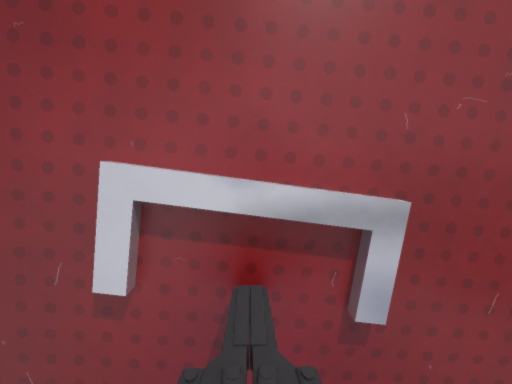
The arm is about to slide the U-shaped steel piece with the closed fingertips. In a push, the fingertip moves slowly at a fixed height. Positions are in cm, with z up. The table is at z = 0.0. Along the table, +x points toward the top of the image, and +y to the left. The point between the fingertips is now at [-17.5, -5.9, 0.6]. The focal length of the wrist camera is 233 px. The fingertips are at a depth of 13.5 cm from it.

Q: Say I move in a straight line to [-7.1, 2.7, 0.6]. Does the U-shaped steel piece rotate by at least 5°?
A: Yes
